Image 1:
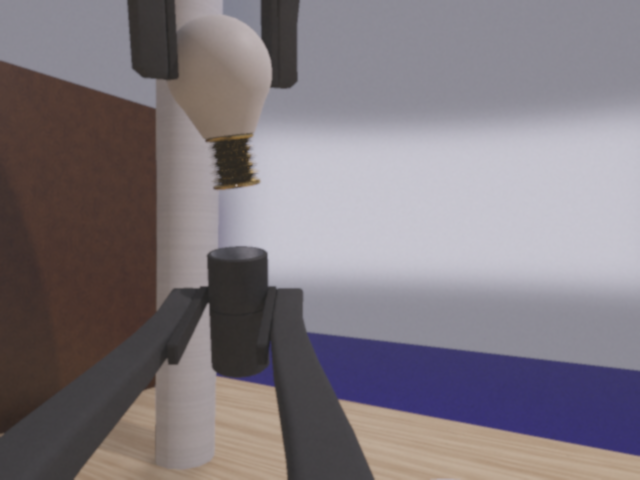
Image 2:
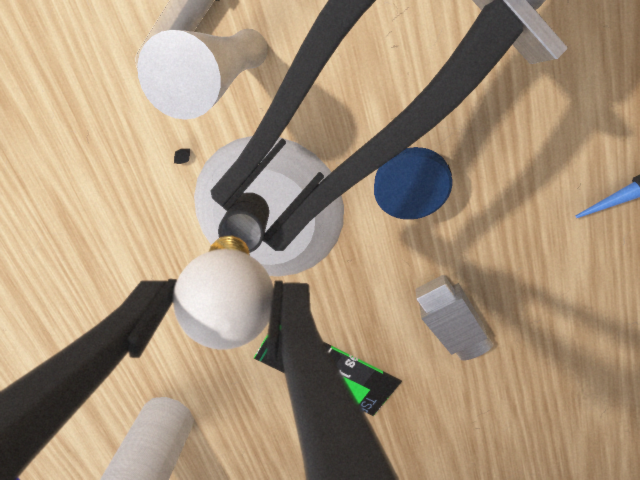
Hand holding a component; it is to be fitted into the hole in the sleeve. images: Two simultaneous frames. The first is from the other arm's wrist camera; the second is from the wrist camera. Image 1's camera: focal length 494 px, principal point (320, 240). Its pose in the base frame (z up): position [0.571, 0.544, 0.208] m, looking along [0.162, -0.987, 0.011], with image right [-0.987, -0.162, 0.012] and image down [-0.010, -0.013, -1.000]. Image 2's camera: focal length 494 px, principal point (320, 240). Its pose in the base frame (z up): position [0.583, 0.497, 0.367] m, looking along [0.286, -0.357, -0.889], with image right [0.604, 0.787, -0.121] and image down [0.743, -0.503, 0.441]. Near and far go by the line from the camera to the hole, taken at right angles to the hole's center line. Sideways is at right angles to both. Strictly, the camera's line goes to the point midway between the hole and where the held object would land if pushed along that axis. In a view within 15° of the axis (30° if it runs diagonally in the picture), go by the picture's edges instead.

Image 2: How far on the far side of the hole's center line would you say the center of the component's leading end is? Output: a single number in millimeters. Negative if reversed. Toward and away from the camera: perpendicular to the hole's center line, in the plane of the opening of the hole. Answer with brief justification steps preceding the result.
Image 2: leading end at (229, 253), hole at (241, 232)
Image 1: leading end at (237, 186), hole at (237, 252)
Let g be the gap along the axis, d the offset away from image 2's camera, and s the offset to the right in image 2
s ≈ -0.9 mm
In image 2 it looks 8.0 mm out along the axis: 0.3 g + 0.95 d + 0.01 s = 8.0
In image 1 it looks 18.5 mm out along the axis: 0.97 g + 0.24 d - 0.04 s = 18.5
Solving: g = 18.4 mm, d = 2.6 mm
Final answer: +2.6
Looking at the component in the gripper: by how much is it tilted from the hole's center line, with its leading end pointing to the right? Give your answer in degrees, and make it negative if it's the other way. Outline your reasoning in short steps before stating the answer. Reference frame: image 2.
Leading end at (229, 253)
30 mm back along its center line: (225, 297)
If it were straight, that would be at (214, 287)
The difference has a component of 13.1 px to the right
At about 3.59 px/mm, that's 13.1 / 3.59 = 3.6 mm
Its back end leans asin(3.6 / 30) = 7° that way, so its leading end points to the left
Final answer: -7
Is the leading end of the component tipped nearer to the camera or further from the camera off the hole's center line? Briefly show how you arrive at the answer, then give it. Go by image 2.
Leading end at (229, 253)
30 mm back along its center line: (225, 297)
If it were straight, that would be at (214, 287)
The difference has a component of 5.6 px further from the camera
At about 3.27 px/mm, that's 5.6 / 3.27 = 1.7 mm
Its back end leans asin(1.7 / 30) = 3° that way, so its leading end points nearer to the camera
Final answer: nearer
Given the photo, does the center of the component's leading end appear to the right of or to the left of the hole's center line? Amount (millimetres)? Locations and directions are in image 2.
left, 0.9 mm
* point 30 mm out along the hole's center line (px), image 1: (234, 144)
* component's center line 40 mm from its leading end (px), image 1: (213, 35)
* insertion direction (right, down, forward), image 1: [-0.01, 0.98, 0.22]
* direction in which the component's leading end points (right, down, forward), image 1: [0.13, 0.97, 0.20]
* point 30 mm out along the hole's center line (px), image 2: (230, 259)
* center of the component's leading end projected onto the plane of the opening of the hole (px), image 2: (236, 238)
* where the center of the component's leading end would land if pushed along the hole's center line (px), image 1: (239, 250)
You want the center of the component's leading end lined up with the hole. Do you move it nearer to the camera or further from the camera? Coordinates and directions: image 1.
nearer
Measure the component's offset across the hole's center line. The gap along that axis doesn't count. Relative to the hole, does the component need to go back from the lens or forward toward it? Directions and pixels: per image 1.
Forward toward the lens, 2.7 mm.
